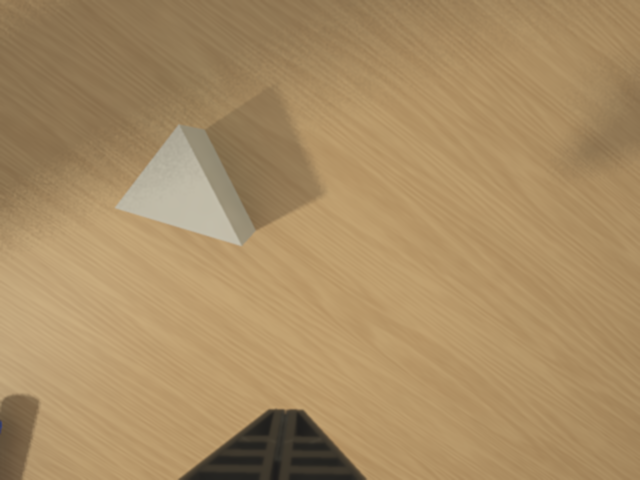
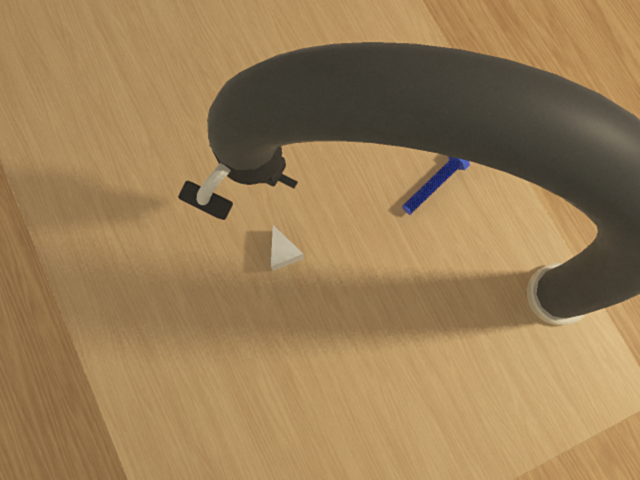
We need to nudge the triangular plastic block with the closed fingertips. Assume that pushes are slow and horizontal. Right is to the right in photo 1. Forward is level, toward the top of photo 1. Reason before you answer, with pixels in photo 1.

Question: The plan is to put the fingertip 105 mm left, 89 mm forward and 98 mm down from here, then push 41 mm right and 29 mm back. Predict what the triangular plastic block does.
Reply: Center of mass: (192, 190)
Path: (75, 117) to (168, 182)
The line of the push goes through the center of mass.
That leaves almost no lever to turn it.
Answer: It slides along with almost no turn.
